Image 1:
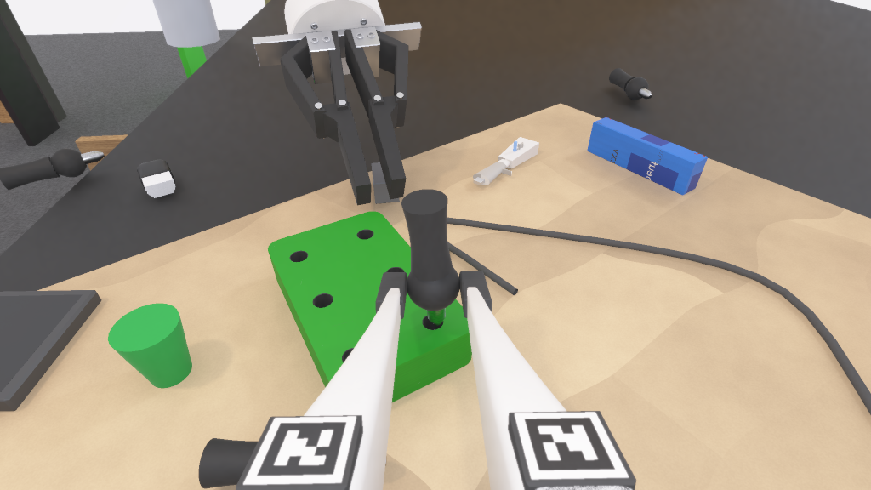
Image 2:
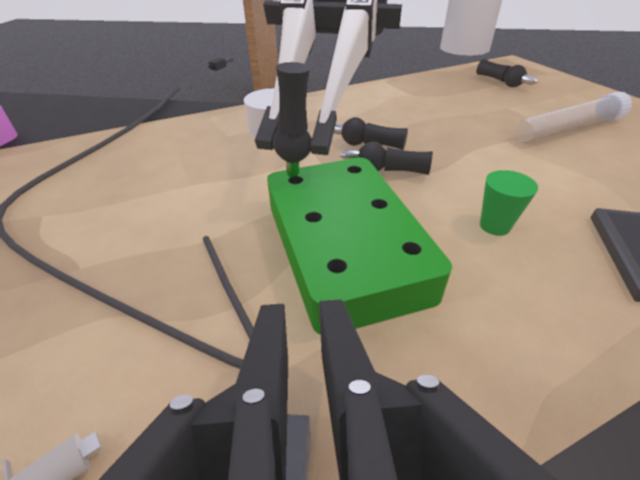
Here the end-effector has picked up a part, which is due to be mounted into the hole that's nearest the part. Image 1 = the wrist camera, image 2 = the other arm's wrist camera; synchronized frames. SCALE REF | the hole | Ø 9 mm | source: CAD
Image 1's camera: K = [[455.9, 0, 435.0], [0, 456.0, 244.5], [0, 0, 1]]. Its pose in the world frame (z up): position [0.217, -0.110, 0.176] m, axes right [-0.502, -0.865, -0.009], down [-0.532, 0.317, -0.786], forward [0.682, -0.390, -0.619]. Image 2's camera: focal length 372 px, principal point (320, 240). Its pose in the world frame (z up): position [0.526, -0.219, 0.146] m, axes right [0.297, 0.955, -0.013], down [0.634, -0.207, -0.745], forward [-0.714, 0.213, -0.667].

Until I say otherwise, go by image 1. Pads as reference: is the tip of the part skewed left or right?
right
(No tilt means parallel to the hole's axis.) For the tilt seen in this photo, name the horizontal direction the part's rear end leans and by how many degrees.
Left, 4°
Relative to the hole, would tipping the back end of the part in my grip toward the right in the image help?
Yes
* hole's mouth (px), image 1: (432, 321)
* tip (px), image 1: (437, 322)
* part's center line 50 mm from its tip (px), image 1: (427, 233)
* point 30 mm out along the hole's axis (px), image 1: (431, 271)
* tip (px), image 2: (292, 178)
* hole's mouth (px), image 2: (295, 180)
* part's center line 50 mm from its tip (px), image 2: (292, 96)
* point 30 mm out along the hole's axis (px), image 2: (292, 133)
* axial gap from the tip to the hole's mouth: 0.3 mm
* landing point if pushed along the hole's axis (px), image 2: (292, 178)
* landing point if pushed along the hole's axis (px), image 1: (437, 323)
